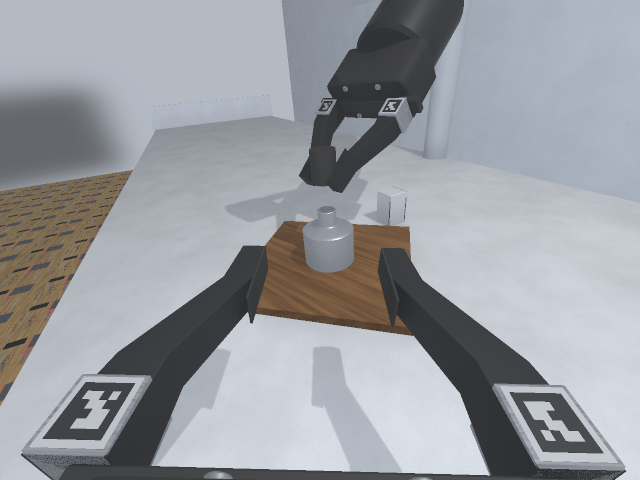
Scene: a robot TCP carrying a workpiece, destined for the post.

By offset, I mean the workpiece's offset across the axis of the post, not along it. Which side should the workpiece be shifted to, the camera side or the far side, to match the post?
The camera side, 17.3 mm.
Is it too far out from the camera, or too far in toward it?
Too far out from the camera, 17.3 mm.
